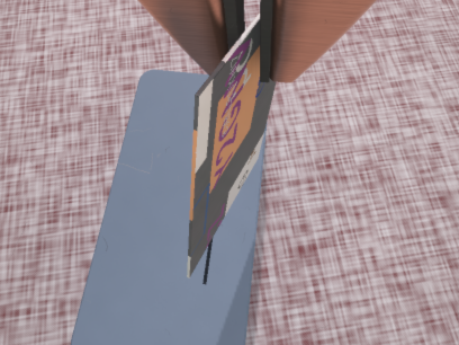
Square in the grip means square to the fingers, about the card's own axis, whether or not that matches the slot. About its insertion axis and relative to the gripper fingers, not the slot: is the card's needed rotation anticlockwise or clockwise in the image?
anticlockwise
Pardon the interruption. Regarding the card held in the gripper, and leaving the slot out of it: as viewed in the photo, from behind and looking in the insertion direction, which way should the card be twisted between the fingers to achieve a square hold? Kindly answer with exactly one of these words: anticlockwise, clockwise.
anticlockwise
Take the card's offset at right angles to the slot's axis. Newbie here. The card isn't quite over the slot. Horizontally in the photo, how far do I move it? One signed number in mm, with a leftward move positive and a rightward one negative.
+4.6 mm
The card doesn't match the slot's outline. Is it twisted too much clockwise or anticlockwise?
clockwise
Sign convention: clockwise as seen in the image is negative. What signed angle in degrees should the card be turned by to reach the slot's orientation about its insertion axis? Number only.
20
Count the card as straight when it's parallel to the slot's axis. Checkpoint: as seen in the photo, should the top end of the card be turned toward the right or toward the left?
left
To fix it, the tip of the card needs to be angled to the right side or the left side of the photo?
It needs to be angled to the right side.
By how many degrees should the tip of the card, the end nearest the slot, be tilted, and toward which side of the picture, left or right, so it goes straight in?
8° to the right
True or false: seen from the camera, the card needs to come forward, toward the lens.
False
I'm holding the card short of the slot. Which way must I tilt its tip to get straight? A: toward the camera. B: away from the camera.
B
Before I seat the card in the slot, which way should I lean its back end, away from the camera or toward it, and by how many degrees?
Toward the camera, by 10 degrees.
